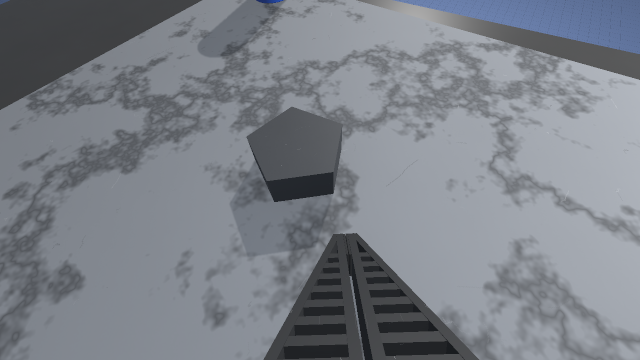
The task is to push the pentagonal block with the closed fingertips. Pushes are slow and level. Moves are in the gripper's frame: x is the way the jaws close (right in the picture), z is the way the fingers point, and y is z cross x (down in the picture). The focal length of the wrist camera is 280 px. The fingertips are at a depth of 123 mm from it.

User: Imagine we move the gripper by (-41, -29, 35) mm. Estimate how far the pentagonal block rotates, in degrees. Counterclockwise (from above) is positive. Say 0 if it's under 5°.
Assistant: -40

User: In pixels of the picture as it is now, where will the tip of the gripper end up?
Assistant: (261, 165)

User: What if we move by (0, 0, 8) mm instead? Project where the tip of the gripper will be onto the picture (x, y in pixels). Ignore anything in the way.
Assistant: (343, 234)
